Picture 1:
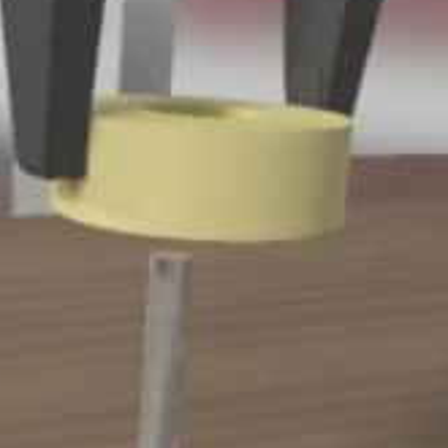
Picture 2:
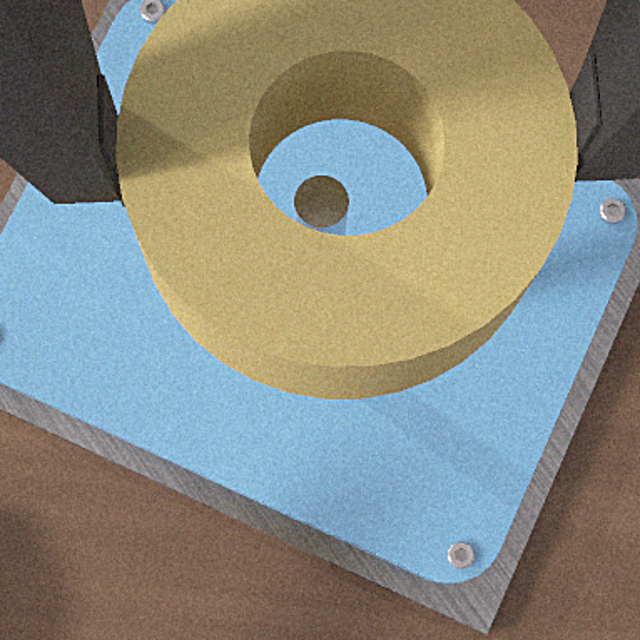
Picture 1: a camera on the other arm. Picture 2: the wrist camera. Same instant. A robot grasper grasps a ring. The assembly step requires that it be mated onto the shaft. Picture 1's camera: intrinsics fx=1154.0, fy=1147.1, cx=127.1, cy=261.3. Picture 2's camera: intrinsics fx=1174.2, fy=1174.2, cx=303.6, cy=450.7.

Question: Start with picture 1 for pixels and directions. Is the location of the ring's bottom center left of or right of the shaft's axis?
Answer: right

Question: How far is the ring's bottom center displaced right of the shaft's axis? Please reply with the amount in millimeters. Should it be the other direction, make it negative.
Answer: +3

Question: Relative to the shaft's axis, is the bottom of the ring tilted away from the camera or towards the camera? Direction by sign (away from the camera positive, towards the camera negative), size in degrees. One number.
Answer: 0

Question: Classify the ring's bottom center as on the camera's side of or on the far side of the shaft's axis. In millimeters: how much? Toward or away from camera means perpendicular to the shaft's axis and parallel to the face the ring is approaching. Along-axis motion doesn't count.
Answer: 1 mm to the camera's side

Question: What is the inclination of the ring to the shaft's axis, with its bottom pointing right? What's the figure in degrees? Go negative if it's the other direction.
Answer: 0

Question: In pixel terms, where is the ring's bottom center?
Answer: [195, 210]

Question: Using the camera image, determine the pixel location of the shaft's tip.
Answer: [171, 255]

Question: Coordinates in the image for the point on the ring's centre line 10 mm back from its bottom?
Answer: [200, 143]

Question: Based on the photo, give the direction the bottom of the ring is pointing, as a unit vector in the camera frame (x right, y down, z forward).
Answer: [-0.06, 0.97, 0.23]

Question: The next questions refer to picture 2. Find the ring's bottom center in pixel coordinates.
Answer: [340, 200]

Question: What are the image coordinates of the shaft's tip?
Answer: [321, 201]

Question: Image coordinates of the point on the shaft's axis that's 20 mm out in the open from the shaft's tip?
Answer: [326, 122]

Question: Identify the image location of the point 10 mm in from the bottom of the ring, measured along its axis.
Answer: [344, 162]

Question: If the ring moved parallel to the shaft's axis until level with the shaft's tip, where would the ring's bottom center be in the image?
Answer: [338, 224]

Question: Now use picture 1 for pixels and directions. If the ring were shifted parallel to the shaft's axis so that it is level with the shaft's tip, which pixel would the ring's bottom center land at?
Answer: [192, 258]
